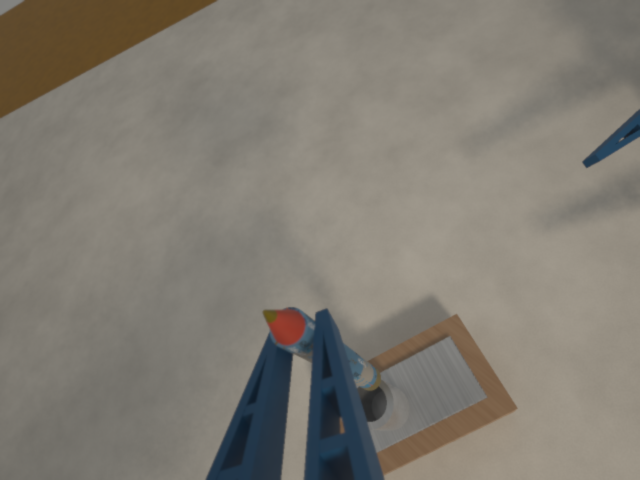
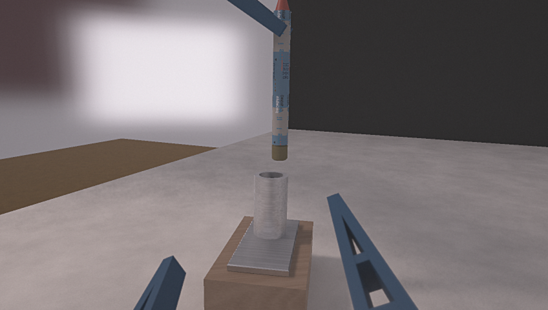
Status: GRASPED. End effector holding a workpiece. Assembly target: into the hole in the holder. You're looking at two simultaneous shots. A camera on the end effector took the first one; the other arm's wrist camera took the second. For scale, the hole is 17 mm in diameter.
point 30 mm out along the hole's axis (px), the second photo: [272, 131]
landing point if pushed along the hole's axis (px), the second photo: [279, 178]
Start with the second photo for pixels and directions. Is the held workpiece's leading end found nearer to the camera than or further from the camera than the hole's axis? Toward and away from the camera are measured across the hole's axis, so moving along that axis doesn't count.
nearer
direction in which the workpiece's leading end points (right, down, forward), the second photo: [-0.01, 0.97, 0.23]
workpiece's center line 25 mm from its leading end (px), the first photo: [356, 369]
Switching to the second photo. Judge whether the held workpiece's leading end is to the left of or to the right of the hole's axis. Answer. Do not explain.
right
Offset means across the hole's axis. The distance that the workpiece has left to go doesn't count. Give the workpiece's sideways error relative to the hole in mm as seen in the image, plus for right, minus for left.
+5.3 mm
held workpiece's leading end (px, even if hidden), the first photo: [370, 378]
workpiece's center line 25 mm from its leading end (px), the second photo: [280, 121]
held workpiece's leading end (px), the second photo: [279, 159]
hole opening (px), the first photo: [369, 402]
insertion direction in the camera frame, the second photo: [-0.02, 0.98, 0.19]
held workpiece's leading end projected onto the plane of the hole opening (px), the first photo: [377, 381]
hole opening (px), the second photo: [271, 174]
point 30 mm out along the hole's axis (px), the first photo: [349, 396]
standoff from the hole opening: 12.9 mm
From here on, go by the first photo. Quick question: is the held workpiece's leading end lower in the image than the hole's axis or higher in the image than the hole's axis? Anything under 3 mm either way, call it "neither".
higher
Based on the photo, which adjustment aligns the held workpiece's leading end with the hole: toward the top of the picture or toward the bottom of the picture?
down
